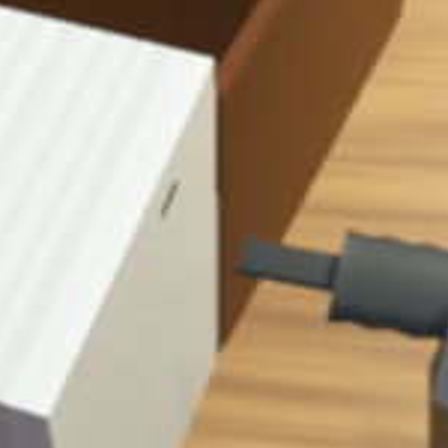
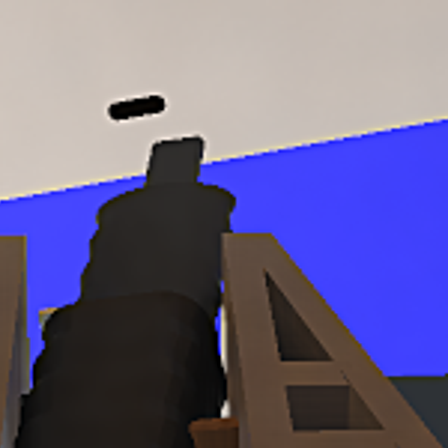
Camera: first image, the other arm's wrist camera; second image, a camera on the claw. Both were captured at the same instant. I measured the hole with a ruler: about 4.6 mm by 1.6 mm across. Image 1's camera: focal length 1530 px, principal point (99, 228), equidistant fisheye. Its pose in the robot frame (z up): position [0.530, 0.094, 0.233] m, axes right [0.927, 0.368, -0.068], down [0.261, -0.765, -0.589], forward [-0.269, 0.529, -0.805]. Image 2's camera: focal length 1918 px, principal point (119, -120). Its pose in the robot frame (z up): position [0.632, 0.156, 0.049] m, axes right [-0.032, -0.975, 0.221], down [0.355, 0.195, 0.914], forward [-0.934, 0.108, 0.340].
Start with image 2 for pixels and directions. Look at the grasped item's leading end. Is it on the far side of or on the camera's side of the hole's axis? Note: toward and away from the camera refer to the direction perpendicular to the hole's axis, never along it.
camera's side

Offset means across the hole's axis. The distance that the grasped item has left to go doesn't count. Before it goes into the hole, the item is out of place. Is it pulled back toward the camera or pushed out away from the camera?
Pulled back

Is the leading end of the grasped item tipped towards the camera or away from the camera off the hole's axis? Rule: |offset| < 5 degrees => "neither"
neither

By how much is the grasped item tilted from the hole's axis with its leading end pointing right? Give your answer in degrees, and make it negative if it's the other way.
+5

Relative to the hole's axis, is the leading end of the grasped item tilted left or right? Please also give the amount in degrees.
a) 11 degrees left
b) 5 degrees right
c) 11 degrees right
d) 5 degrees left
b

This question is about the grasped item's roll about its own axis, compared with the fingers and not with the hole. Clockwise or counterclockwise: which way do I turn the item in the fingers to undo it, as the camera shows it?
clockwise
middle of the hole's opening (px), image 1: (168, 200)
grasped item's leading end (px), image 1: (240, 255)
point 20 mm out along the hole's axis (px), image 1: (372, 255)
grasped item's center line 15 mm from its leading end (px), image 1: (400, 286)
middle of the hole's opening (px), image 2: (136, 107)
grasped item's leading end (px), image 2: (178, 144)
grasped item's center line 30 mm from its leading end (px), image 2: (129, 392)
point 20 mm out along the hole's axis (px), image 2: (129, 242)
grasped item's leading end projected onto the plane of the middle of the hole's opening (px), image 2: (178, 93)
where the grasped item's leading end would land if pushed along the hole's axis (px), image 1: (156, 232)

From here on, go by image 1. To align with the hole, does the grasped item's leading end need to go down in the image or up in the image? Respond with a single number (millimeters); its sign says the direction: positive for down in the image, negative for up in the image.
-3.2

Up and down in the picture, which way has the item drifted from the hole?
Down
